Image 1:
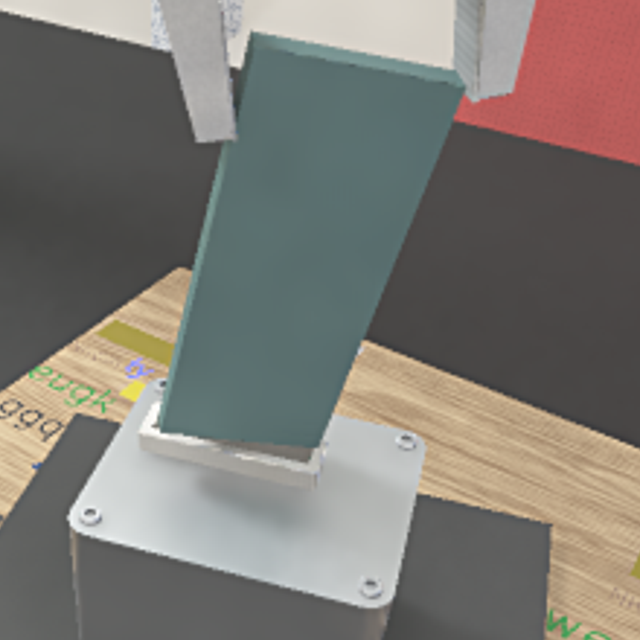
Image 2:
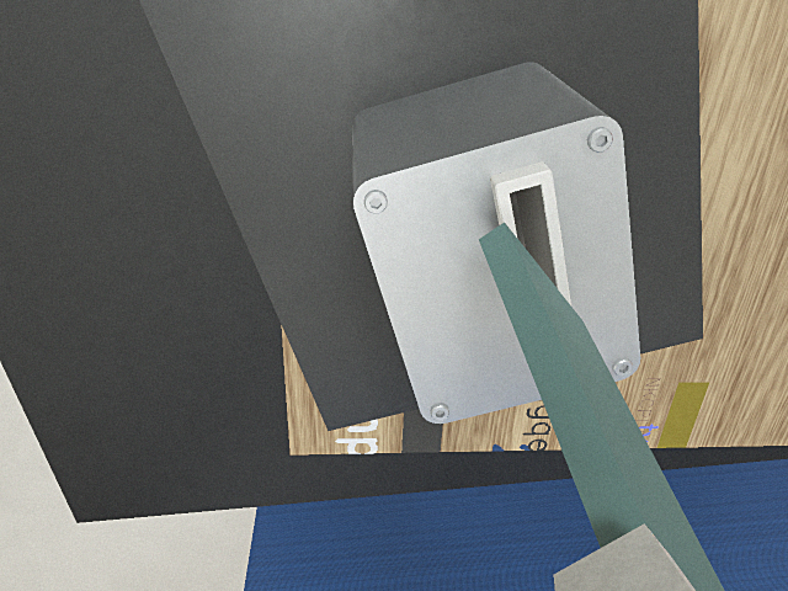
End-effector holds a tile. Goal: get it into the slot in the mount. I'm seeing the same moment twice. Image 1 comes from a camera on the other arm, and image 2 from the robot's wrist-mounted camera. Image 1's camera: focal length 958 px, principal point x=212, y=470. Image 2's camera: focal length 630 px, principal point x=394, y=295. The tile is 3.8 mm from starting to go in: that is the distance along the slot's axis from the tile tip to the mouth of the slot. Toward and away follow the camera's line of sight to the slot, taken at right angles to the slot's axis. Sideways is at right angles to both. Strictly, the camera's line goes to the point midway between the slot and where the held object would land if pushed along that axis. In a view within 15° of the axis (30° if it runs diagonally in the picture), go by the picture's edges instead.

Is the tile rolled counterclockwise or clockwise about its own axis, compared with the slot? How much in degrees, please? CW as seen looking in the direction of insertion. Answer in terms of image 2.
23 degrees counterclockwise

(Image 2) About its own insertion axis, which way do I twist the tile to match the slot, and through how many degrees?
Clockwise, through 23 degrees.

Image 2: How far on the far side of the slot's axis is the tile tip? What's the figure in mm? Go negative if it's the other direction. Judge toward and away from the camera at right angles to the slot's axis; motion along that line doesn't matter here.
1.4

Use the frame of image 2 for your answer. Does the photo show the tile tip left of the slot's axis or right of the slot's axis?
Left

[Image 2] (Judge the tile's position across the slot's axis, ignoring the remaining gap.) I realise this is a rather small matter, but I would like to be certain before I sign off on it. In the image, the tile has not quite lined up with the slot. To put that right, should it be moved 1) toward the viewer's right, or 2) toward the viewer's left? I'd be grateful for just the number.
1

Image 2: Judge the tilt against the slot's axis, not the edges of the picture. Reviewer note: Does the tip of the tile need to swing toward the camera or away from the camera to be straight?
The tip needs to swing 10° away from the camera.
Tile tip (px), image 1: x=238, y=432
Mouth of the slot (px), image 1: x=232, y=436
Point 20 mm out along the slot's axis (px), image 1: x=237, y=373
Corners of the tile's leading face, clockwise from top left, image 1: x=158, y=414, x=313, y=430, x=318, y=449, x=159, y=433
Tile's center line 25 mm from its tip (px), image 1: x=264, y=354
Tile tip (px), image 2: x=534, y=282
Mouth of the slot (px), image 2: x=538, y=265
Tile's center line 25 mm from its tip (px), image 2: x=568, y=356
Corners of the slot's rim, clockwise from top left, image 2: x=509, y=193, x=541, y=185, x=563, y=328, x=535, y=335
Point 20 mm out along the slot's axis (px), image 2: x=561, y=308
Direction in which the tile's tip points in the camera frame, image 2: [-0.13, -0.64, 0.76]
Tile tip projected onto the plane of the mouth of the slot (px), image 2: x=530, y=275
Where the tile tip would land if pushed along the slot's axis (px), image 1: x=238, y=443

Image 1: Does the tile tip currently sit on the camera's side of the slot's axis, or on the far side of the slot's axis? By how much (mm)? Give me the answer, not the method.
2.7 mm to the camera's side
